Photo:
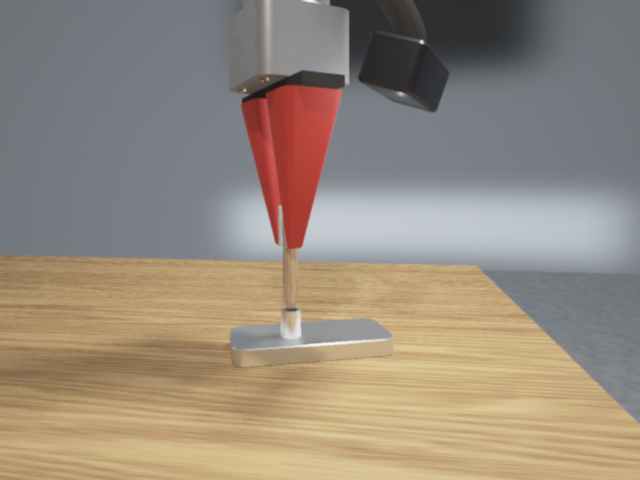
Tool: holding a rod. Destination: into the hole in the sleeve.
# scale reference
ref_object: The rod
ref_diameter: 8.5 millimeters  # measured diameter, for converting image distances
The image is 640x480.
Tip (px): (290, 307)
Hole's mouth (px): (290, 309)
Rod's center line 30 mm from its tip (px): (290, 256)
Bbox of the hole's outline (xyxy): [283, 307, 298, 311]
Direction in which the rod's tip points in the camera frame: [0.00, 0.99, 0.11]
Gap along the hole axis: 1.4 mm
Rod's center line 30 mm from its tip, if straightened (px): (290, 256)
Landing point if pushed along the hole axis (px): (290, 309)
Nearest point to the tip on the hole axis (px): (290, 307)
